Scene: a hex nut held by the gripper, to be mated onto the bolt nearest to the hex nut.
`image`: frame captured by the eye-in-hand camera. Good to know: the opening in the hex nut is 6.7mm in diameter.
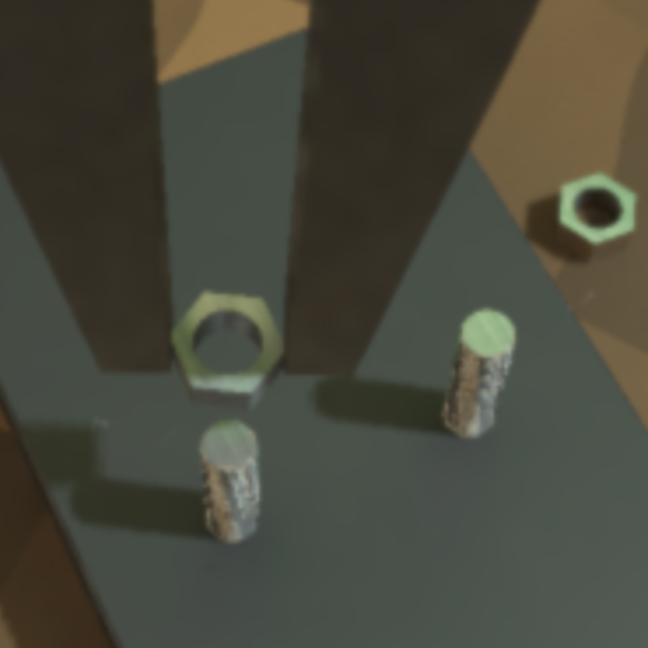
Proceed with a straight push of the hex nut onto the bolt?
No. Swing the hex nut's upper end 7° farther from the camera, pivoting on its leading end. Shift the hex nut 3.5 mm closer to the camera. Then push it straight on.
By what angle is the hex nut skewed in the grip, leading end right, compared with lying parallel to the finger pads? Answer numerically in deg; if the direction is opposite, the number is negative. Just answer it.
0
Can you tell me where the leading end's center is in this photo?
(227, 362)
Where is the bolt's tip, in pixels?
(228, 444)
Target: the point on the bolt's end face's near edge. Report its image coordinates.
(230, 470)
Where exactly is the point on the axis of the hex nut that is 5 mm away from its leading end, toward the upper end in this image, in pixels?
(227, 342)
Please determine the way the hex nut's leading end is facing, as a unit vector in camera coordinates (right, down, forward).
[-0.04, 0.29, 0.96]
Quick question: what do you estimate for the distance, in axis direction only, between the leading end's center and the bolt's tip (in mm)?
11.2
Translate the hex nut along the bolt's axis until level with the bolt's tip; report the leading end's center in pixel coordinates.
(230, 413)
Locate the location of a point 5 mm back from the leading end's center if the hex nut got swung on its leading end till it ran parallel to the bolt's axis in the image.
(225, 337)
